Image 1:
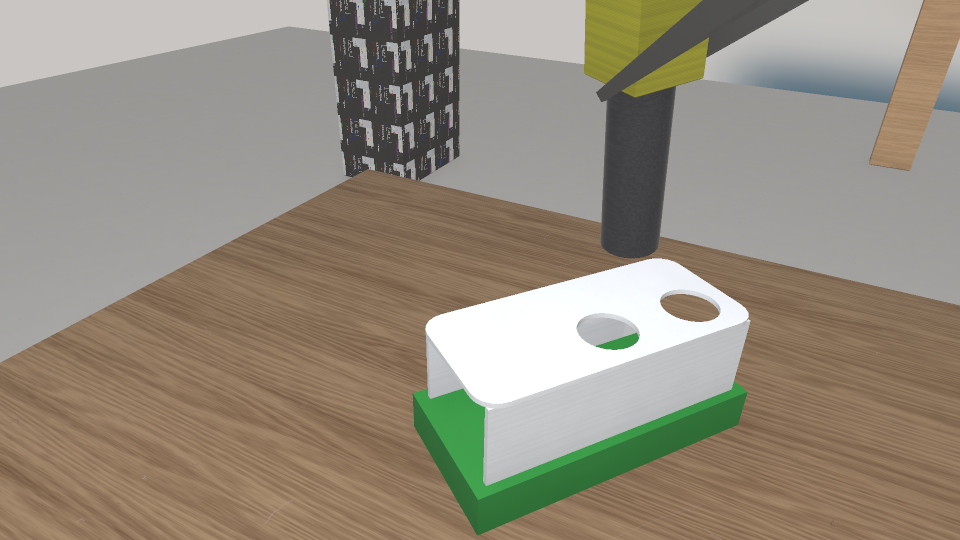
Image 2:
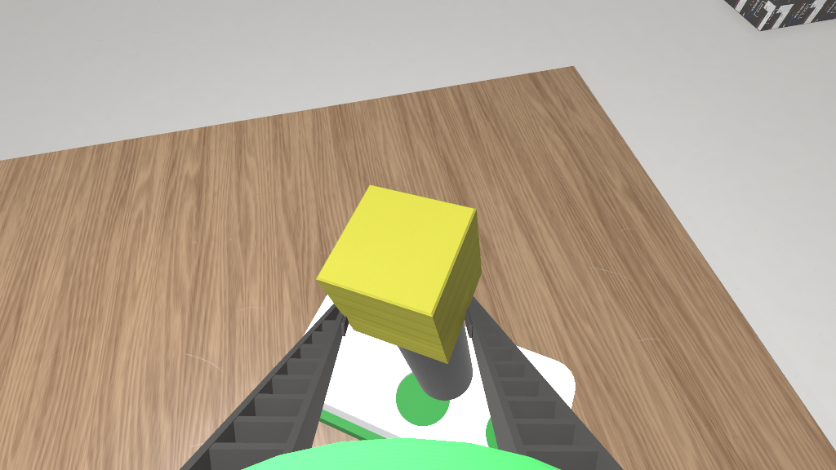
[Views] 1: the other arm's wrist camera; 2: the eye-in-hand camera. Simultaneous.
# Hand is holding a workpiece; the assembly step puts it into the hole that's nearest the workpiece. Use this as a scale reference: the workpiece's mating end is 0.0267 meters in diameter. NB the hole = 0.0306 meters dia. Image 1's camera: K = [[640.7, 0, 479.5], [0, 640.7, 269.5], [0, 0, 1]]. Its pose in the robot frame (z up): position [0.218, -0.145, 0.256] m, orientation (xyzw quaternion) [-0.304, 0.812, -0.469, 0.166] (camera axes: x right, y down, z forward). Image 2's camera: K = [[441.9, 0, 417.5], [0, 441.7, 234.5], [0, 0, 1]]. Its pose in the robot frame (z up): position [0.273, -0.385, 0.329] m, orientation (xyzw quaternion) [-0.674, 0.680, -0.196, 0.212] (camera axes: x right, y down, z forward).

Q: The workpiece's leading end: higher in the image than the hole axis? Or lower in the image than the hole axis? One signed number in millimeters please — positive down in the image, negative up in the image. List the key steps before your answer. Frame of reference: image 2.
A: Tip at [444, 371], hole at [422, 397]
Gap along the axis ≈ 44.4 mm
Pushed straight in, it lands at [442, 394]
Its miss has a component of 2.0 px up in the image
Scale that way ≈ 1.85 px/mm
Offset = 2.0 / 1.85 = 1.1 mm
Final answer: -1.1

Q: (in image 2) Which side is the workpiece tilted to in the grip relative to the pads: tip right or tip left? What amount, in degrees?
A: 11° right

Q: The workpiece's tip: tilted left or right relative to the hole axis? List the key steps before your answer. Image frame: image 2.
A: Tip at [444, 371]
50 mm back along its center line: [430, 333]
If it were straight, that would be at [448, 332]
The difference has a component of 17.5 px left
At about 2.62 px/mm, that's 17.5 / 2.62 = 6.7 mm
Its top leans asin(6.7 / 50) = 8° that way, so its tip points right
Final answer: right

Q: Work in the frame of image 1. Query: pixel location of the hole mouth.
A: [608, 330]

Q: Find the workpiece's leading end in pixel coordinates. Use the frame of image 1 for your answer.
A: [629, 241]

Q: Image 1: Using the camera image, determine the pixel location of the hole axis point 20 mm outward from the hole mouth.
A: [612, 296]

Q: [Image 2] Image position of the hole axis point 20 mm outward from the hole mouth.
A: [422, 387]

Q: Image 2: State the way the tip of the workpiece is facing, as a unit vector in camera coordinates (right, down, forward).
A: [0.16, 0.55, 0.82]

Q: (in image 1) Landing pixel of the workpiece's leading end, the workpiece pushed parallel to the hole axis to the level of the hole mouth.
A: [617, 320]

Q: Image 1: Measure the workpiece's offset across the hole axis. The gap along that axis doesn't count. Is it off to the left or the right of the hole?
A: right
